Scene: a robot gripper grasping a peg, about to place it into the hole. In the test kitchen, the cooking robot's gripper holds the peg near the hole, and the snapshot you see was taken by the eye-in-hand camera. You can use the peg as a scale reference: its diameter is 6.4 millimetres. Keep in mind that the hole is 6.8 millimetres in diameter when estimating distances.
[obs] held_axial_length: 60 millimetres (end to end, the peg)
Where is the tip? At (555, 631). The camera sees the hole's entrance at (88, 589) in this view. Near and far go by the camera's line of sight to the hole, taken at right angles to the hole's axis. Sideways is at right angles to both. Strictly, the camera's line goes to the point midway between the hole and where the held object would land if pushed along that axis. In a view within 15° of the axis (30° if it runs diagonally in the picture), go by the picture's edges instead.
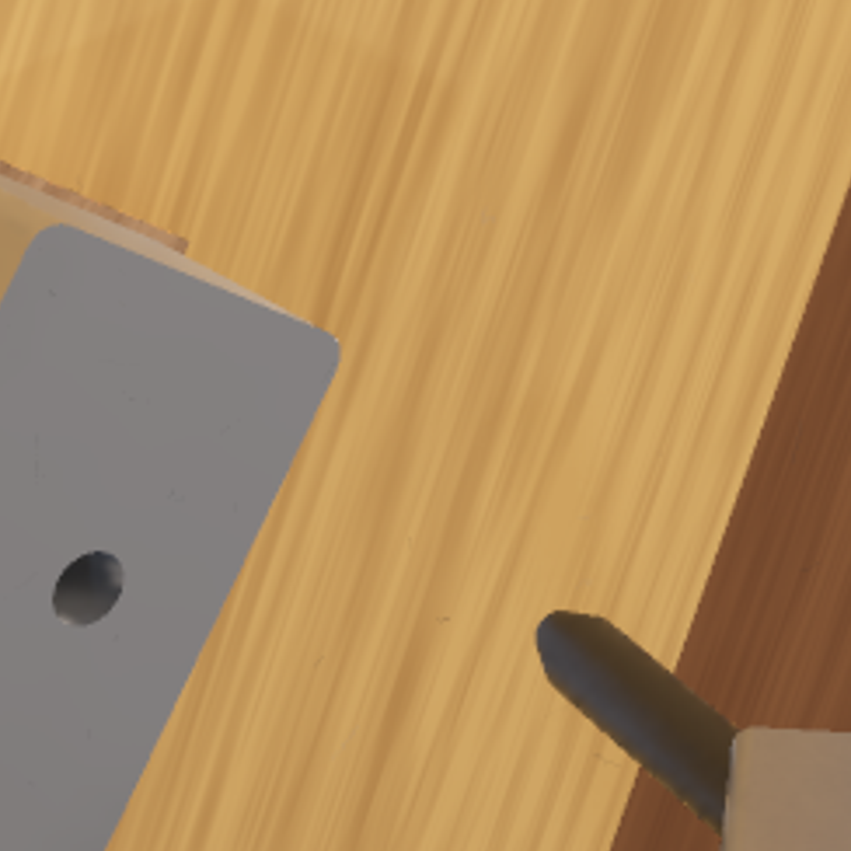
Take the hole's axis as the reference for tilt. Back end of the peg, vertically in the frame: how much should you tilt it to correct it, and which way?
7.3°, up
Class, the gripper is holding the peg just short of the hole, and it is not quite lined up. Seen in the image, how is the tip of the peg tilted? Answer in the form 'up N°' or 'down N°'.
up 7.3°
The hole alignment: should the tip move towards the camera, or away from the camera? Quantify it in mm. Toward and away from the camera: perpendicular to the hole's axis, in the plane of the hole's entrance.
1.2 mm towards
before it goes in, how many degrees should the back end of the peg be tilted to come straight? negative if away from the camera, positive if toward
-8.8°
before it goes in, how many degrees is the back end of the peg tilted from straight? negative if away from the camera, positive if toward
+8.8°
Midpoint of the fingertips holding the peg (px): (818, 810)
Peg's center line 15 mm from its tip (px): (663, 724)
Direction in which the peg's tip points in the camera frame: [-0.59, -0.39, 0.71]
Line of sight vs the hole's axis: 42.5°
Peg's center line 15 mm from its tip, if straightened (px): (695, 714)
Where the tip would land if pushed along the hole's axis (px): (211, 427)
